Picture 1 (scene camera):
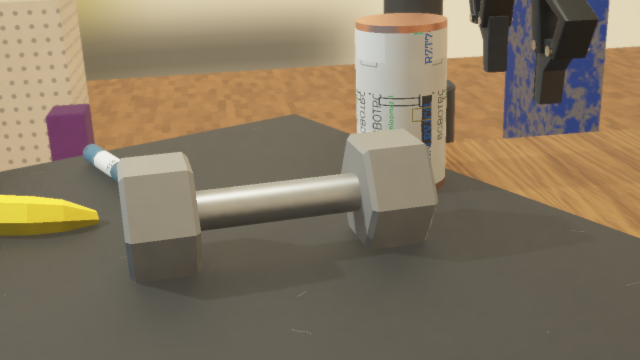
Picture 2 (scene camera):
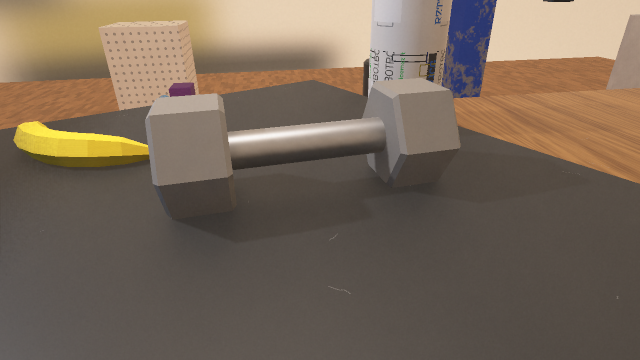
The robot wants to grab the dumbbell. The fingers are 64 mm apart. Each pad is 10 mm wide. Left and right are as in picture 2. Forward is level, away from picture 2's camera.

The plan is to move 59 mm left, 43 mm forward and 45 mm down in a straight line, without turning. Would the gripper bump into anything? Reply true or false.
false
